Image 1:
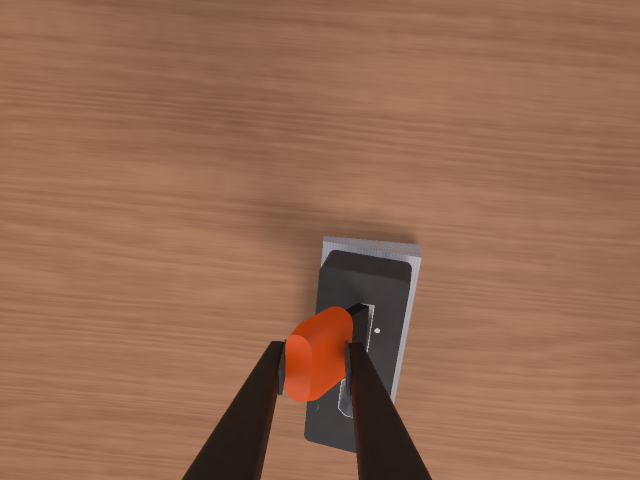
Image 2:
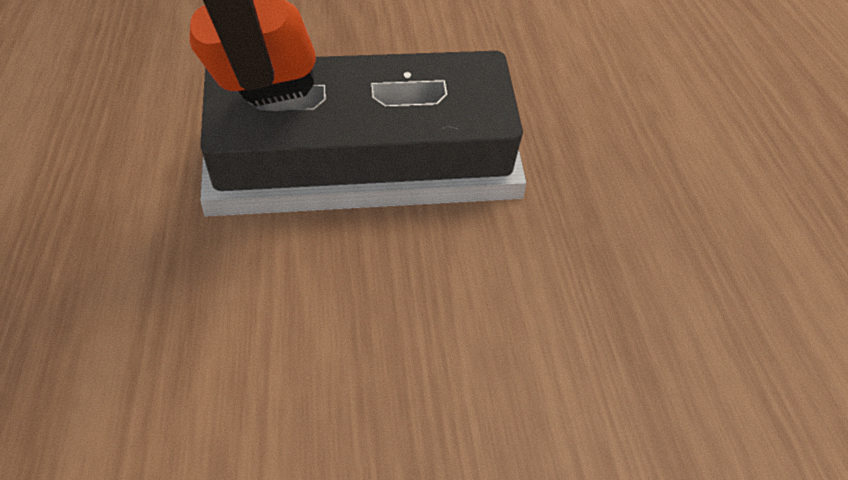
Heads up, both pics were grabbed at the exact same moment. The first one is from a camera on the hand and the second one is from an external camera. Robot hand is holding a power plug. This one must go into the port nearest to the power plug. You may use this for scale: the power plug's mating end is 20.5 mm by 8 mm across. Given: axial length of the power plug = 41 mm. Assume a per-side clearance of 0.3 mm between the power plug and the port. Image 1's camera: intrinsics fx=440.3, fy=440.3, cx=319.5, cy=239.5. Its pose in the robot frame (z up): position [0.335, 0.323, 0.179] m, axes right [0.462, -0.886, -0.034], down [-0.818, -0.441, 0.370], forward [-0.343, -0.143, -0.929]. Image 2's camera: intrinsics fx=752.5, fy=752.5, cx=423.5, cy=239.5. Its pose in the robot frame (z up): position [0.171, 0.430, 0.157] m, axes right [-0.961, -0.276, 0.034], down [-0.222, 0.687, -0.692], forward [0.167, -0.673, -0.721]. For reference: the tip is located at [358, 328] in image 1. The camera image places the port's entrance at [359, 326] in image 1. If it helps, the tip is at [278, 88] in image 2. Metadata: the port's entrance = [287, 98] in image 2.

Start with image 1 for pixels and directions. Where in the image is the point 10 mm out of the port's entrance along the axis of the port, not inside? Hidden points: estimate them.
[355, 340]
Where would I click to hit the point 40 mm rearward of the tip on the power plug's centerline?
[298, 367]
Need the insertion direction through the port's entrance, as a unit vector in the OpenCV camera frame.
[0.23, -0.34, 0.91]
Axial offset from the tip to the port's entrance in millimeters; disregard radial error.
4.2 mm
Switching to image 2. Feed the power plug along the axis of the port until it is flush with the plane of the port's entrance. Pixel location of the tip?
[280, 99]
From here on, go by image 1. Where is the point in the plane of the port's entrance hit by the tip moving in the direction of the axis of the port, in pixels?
[359, 322]
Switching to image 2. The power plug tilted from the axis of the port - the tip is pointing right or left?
right
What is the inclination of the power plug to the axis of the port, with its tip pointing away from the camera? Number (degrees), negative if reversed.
19
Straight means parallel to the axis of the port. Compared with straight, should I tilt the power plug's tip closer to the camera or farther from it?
Closer to the camera.
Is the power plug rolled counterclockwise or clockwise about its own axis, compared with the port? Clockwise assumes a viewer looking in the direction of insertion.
counterclockwise
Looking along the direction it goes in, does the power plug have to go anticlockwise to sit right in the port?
No
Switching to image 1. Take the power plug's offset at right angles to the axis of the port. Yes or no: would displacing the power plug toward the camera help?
No
